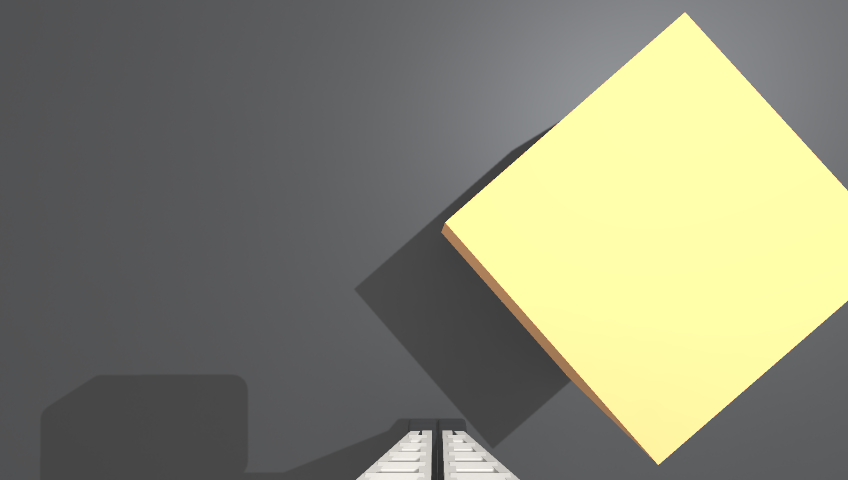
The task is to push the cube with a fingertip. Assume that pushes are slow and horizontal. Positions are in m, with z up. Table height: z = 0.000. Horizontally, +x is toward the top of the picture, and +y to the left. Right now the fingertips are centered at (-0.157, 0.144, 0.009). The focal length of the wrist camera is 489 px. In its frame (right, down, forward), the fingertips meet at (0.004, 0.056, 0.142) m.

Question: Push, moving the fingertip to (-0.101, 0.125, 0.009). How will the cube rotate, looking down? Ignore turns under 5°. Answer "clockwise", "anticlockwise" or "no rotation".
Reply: clockwise
